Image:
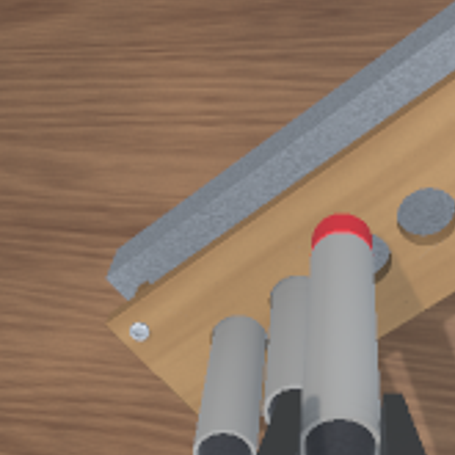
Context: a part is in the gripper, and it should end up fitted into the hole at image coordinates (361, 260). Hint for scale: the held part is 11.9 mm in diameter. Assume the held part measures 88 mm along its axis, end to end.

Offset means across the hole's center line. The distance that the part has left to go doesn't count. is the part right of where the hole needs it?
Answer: no

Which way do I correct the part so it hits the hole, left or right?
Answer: right

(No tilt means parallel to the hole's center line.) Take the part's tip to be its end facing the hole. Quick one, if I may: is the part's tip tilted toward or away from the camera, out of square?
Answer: Toward

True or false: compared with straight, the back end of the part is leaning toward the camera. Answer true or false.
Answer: false

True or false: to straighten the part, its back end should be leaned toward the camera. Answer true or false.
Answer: true

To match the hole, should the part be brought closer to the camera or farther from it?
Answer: Farther

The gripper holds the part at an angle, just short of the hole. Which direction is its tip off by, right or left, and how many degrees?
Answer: Right, 2 degrees
